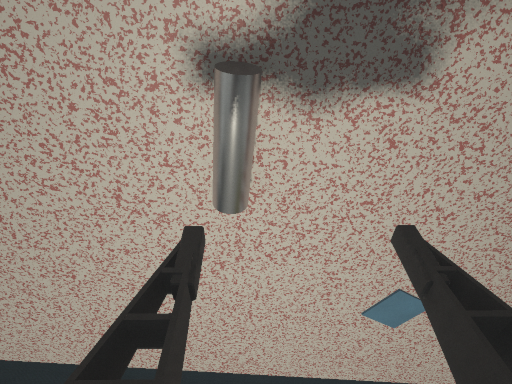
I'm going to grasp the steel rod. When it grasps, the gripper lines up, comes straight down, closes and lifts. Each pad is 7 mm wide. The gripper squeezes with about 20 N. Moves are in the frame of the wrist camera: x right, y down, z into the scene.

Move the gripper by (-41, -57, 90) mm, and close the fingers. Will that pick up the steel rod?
Yes

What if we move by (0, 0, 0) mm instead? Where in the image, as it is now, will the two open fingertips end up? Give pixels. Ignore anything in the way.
(204, 234) and (392, 233)

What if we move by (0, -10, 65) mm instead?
(222, 203) and (345, 203)

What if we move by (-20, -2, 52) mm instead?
(186, 216) and (317, 216)

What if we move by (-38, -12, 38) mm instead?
(145, 201) and (289, 201)
